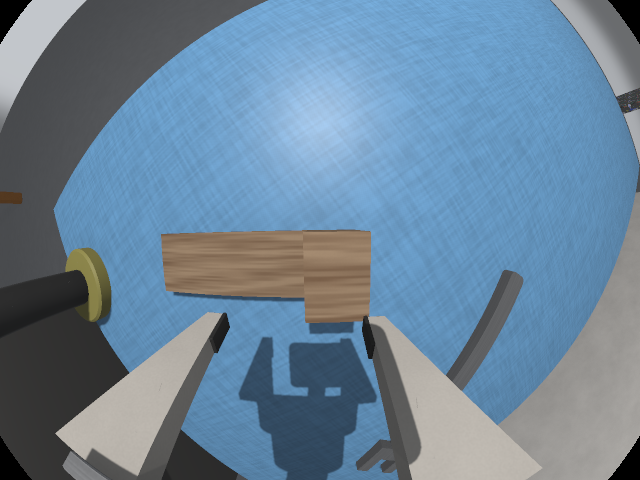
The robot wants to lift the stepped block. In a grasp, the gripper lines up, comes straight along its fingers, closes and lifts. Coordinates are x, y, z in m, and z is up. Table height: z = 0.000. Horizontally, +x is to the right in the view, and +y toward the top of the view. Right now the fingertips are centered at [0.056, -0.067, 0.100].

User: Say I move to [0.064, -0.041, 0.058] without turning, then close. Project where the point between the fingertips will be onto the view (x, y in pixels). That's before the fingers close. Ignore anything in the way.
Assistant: [313, 247]

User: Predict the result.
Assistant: A finger hits the stepped block on the way in.
